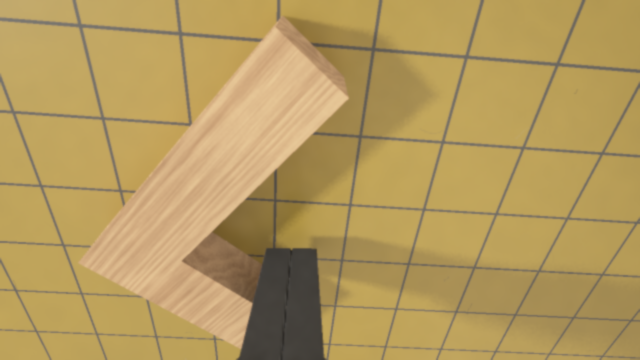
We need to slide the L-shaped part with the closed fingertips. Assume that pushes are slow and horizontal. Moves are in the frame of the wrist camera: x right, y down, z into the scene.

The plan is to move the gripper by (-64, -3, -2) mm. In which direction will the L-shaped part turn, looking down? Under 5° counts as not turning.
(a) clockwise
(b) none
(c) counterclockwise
a
